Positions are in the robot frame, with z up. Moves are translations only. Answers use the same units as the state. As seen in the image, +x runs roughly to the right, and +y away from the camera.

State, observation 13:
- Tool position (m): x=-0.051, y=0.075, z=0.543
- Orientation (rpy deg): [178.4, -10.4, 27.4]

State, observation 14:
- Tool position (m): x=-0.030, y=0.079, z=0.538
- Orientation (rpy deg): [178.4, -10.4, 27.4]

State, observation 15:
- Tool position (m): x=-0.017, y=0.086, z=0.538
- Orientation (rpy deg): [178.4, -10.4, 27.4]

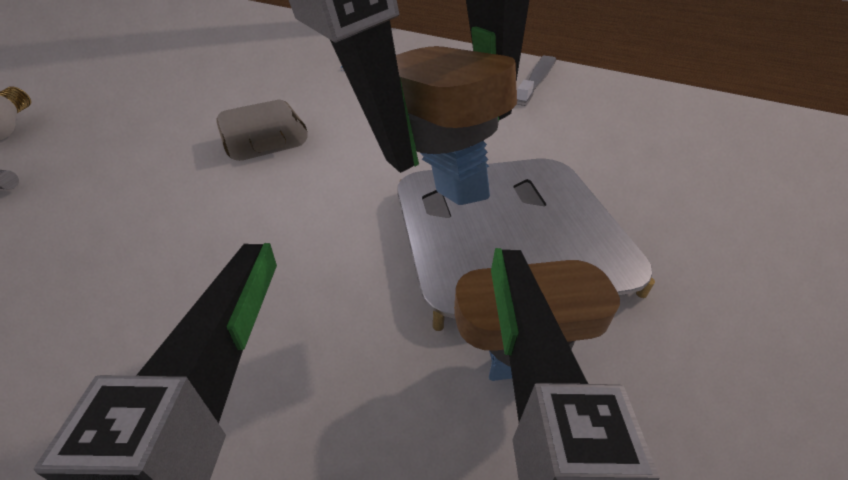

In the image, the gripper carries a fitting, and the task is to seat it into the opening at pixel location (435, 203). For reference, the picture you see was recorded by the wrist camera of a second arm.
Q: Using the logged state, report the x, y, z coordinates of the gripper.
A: x=-0.017, y=0.086, z=0.538
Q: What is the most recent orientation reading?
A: [178.4, -10.4, 27.4]
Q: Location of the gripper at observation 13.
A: x=-0.051, y=0.075, z=0.543
